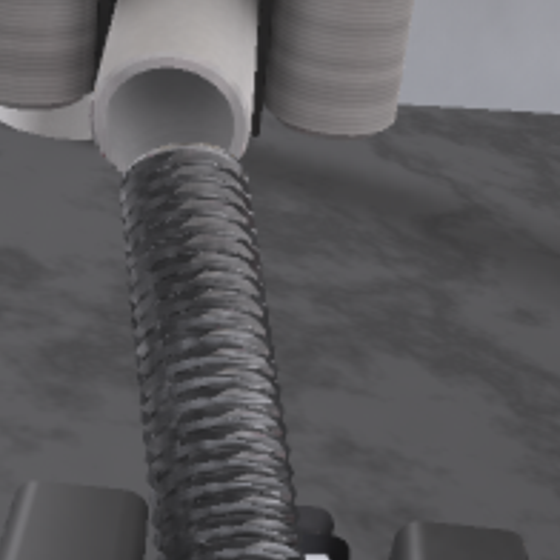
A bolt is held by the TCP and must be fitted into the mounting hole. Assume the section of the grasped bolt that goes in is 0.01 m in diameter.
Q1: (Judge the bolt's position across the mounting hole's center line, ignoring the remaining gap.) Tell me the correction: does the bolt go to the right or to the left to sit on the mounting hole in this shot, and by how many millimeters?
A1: To the left, 1.7 millimeters
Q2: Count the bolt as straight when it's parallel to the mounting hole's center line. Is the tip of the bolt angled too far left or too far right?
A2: Too far left
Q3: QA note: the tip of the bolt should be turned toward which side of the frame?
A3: Right
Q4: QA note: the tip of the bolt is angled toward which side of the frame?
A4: Left
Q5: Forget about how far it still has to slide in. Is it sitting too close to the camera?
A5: Yes
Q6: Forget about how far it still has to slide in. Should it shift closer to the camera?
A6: No
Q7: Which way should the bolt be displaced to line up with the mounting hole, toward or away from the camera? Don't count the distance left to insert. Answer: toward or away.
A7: away
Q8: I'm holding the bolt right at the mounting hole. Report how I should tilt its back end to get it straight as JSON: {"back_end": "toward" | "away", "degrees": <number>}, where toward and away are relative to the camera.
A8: {"back_end": "toward", "degrees": 18}
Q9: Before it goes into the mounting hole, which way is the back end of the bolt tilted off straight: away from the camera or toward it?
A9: The back end is tilted 18° away from the camera.
